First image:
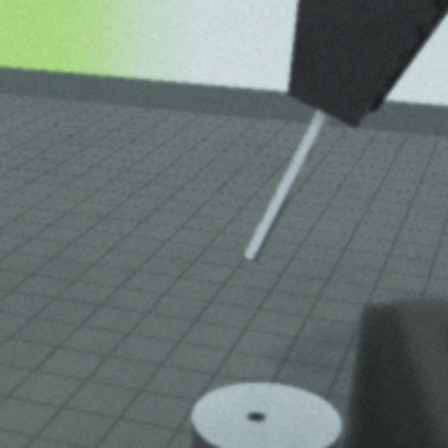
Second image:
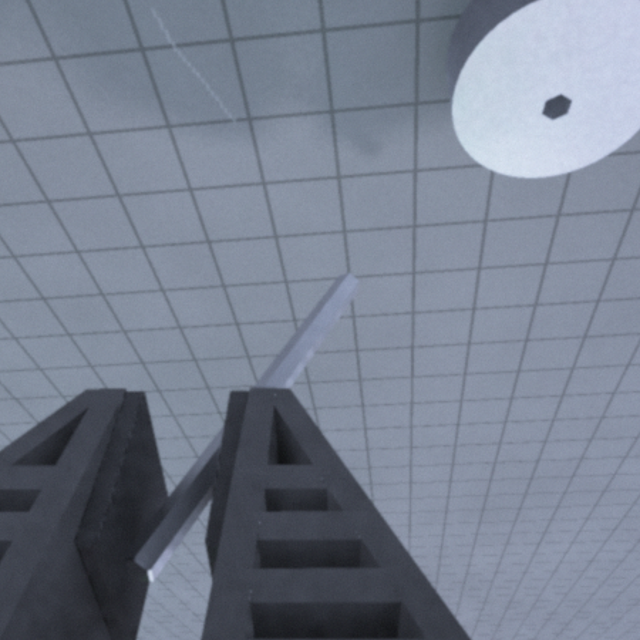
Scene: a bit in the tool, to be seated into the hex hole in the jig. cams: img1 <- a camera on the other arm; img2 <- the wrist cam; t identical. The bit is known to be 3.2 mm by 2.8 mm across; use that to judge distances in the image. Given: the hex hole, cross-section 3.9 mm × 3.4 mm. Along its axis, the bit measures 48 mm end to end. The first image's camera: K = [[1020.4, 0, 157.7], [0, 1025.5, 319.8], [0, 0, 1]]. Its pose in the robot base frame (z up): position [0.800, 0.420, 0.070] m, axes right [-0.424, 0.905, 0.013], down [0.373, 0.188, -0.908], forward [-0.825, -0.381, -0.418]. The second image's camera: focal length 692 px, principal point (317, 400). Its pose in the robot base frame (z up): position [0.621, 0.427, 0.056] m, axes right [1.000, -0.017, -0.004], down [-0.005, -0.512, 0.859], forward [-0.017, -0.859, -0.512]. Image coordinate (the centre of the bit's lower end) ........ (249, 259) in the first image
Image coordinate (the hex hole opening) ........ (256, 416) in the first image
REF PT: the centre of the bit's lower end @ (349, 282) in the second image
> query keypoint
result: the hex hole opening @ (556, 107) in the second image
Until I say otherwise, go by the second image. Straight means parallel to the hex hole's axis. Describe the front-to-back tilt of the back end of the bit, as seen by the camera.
Leaning toward the camera
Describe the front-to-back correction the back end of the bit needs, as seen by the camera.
Leaning away from the camera
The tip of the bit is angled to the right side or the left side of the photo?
It is angled to the right side.
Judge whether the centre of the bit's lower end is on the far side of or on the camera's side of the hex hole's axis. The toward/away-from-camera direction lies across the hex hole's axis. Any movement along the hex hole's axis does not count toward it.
far side
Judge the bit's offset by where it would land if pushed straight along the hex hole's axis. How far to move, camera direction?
5 mm toward the camera.
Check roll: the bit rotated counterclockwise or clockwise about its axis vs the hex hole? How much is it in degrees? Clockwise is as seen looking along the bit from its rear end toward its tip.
0 degrees
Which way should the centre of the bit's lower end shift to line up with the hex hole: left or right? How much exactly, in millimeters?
right, 29 mm
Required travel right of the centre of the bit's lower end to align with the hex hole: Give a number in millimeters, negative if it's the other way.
29
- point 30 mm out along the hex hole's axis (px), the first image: (266, 257)
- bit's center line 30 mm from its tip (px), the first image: (321, 118)
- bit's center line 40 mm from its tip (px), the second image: (189, 499)
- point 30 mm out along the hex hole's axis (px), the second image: (606, 290)
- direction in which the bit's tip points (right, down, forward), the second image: [0.39, -0.60, 0.70]
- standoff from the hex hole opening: 18 mm
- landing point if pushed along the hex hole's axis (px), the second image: (346, 183)
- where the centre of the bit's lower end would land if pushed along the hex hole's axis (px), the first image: (245, 344)
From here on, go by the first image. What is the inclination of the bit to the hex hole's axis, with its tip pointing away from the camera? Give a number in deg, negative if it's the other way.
-17
